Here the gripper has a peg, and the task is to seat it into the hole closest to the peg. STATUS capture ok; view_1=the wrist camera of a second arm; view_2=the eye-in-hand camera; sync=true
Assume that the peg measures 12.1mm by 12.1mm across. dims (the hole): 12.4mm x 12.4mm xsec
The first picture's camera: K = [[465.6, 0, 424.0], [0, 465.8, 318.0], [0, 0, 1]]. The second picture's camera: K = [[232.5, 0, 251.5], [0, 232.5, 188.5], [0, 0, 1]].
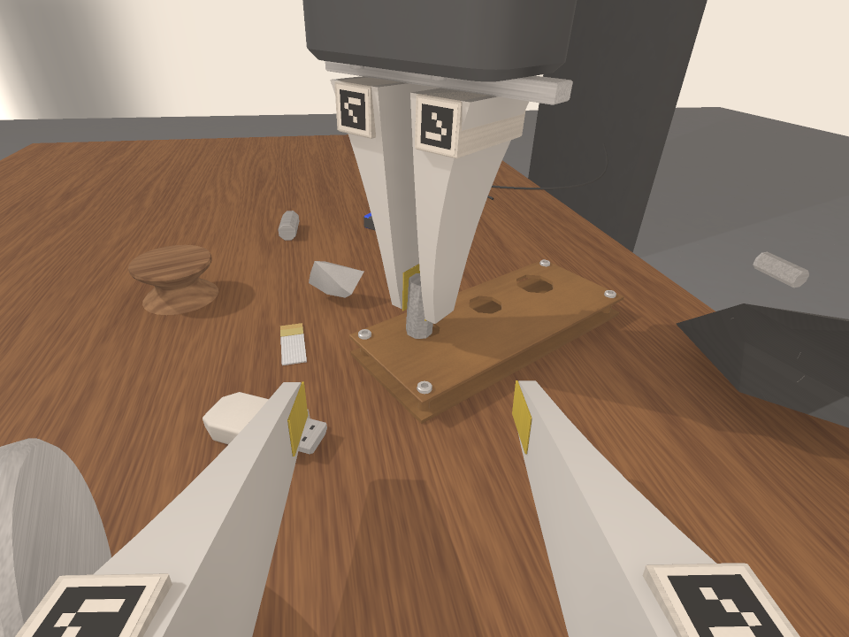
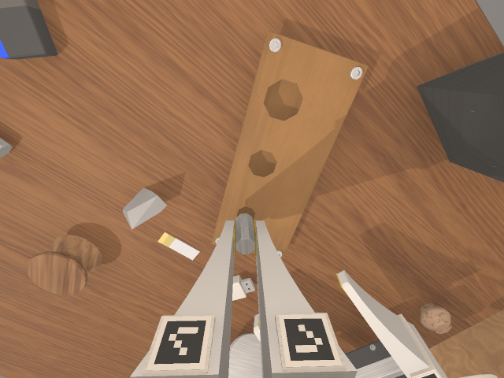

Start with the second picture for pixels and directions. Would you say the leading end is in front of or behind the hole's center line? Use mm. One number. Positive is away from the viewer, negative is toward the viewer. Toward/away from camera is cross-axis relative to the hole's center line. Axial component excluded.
4.7
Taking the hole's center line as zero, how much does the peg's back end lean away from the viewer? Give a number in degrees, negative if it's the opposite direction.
-1
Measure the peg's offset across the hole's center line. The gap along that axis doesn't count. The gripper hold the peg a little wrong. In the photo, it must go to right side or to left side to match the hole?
Right side
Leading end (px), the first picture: x=418, y=331
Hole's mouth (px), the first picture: x=426, y=329
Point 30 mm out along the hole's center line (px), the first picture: x=428, y=275
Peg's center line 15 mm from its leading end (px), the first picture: x=420, y=305
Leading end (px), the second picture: x=244, y=220
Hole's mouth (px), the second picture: x=246, y=214
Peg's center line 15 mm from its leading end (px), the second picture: x=244, y=232
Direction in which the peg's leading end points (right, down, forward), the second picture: [-0.06, -0.43, 0.90]
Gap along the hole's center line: 0.5 mm
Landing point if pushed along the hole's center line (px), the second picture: x=244, y=220
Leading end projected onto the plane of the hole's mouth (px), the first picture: x=418, y=332
